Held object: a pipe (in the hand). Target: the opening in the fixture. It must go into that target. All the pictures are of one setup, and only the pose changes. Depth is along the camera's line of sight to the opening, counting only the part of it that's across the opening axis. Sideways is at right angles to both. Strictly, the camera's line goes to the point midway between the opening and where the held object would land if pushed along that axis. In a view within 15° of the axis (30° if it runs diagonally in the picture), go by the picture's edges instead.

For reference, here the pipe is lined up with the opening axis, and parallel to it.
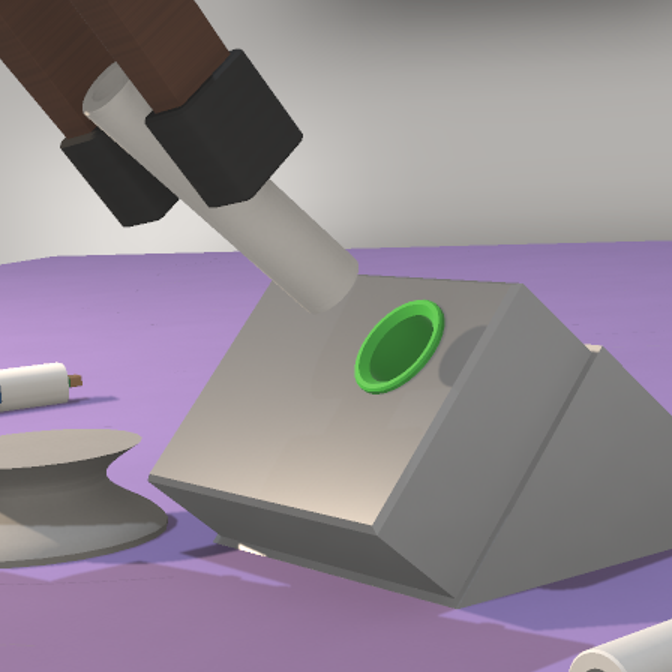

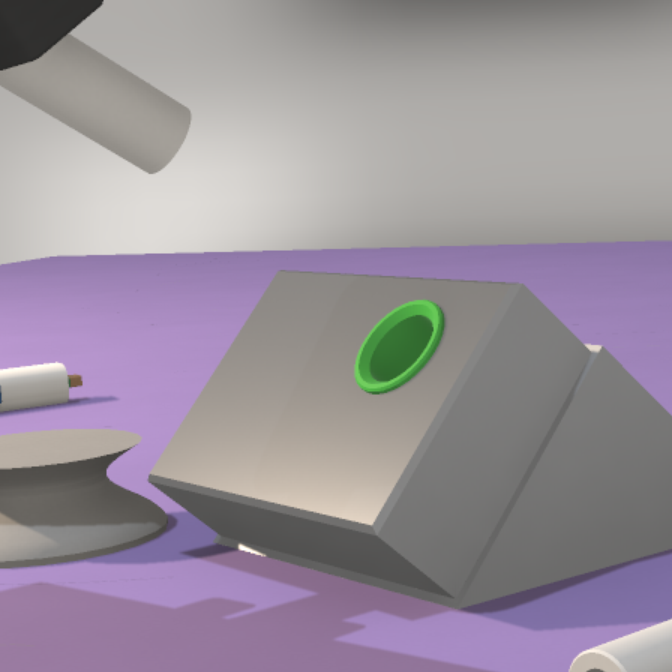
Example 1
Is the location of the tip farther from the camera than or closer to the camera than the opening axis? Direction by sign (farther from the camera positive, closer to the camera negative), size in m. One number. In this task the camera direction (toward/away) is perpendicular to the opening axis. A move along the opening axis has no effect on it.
0.0008
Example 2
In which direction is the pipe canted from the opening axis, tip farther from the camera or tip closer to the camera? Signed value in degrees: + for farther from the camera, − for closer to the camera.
0
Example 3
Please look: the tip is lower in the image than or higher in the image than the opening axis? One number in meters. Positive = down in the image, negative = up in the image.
0.0004
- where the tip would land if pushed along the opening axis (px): (392, 344)

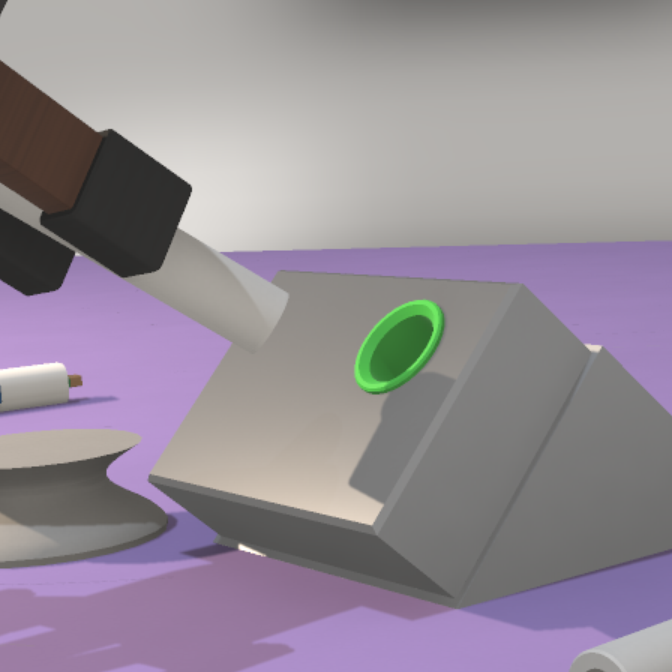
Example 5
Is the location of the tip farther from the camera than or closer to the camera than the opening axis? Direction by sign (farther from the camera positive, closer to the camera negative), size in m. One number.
0.0040
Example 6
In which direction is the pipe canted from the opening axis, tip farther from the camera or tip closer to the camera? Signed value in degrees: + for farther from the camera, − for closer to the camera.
-18
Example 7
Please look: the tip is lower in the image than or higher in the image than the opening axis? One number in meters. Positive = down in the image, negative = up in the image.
0.0113
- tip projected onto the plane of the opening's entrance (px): (342, 385)

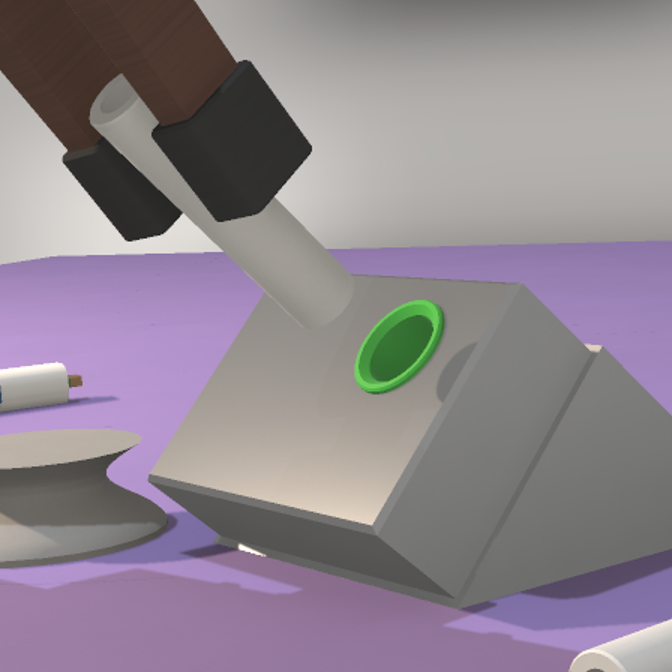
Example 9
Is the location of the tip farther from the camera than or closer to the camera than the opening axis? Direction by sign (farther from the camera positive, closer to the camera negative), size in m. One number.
-0.0022
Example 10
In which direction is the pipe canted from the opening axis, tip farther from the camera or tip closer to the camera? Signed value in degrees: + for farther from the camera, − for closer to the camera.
4
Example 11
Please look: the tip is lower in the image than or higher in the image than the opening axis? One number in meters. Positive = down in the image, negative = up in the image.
0.0024
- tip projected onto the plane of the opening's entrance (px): (391, 359)

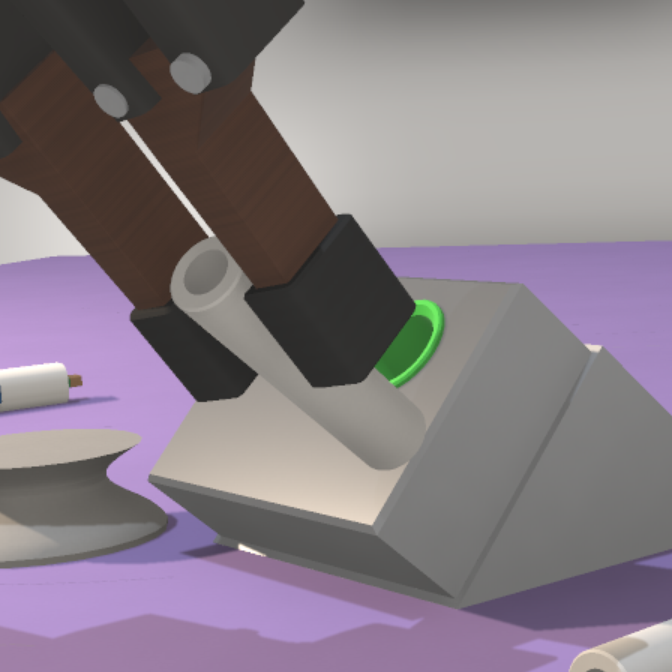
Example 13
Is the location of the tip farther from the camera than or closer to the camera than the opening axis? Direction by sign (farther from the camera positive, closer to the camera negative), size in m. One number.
-0.0286
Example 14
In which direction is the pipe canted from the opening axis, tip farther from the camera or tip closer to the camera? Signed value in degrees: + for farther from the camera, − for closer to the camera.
16
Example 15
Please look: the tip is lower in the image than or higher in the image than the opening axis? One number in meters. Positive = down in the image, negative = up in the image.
0.0114
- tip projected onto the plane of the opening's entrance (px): (421, 461)

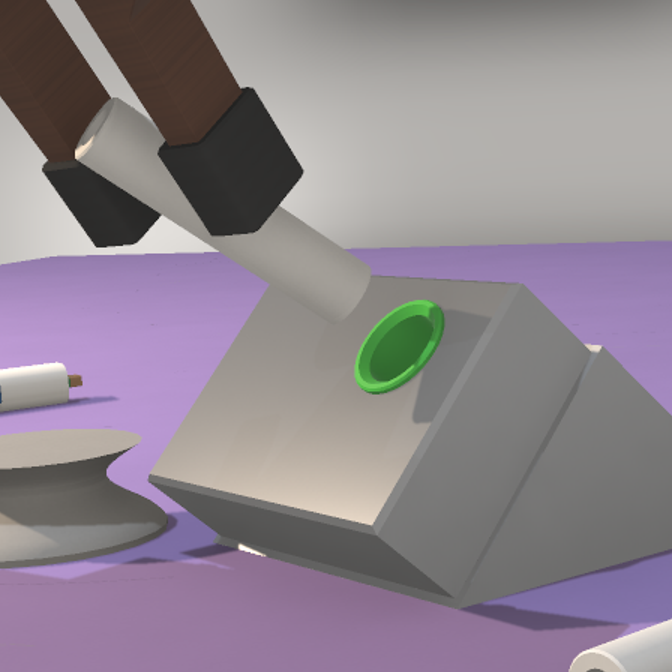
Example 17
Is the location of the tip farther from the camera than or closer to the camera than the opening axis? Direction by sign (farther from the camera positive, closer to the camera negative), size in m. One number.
0.0048
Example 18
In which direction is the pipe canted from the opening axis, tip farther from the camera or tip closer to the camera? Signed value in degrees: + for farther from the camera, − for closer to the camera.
-10
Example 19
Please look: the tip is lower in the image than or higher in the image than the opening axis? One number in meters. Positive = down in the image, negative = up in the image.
-0.0009
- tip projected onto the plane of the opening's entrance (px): (388, 330)

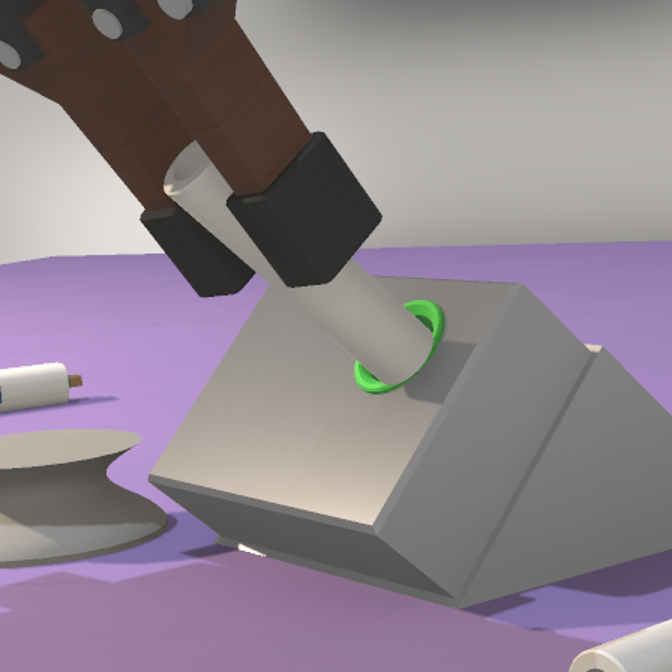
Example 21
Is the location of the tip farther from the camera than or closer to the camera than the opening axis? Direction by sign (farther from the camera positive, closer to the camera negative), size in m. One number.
-0.0087
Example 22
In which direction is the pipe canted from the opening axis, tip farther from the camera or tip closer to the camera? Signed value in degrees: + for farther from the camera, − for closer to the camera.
0
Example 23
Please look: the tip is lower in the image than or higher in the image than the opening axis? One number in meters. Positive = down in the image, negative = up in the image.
0.0004
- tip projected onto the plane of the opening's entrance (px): (415, 364)

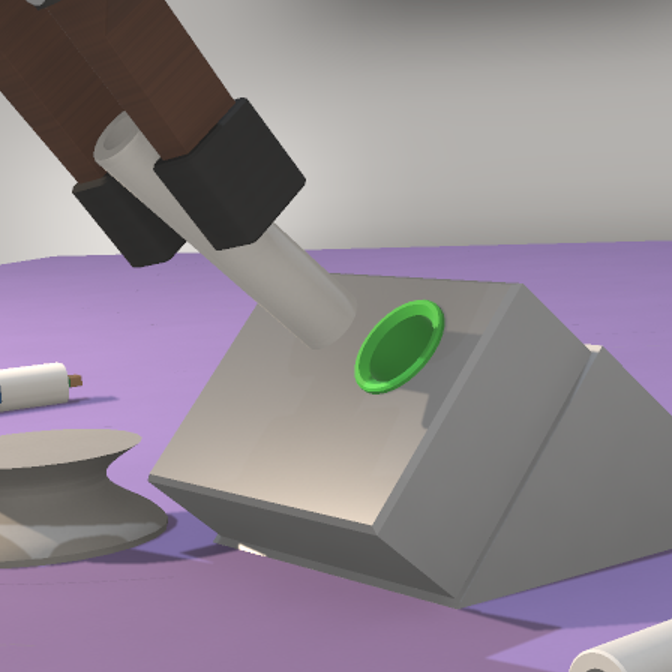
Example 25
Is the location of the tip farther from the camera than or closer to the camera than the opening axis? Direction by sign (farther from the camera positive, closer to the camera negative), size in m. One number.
0.0075
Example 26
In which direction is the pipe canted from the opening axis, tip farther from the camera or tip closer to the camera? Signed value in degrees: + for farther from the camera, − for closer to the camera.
1
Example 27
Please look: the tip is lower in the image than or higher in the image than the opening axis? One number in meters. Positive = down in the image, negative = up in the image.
0.0045
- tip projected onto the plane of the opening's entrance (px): (361, 348)
